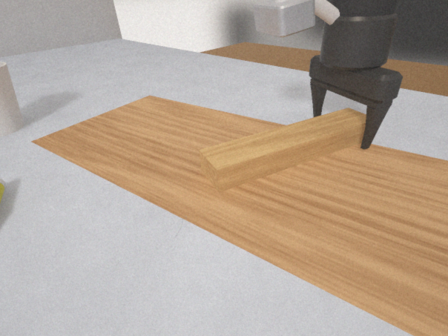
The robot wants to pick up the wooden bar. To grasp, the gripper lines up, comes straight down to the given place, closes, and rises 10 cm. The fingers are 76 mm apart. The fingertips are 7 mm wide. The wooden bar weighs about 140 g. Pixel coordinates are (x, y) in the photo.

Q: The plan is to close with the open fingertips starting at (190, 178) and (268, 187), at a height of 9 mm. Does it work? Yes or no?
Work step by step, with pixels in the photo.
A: Way in: clear.
The fingers overlap it by 17 mm from their tips.
They meet a corner or a slope.
That's too steep for friction to hold.
Answer: No
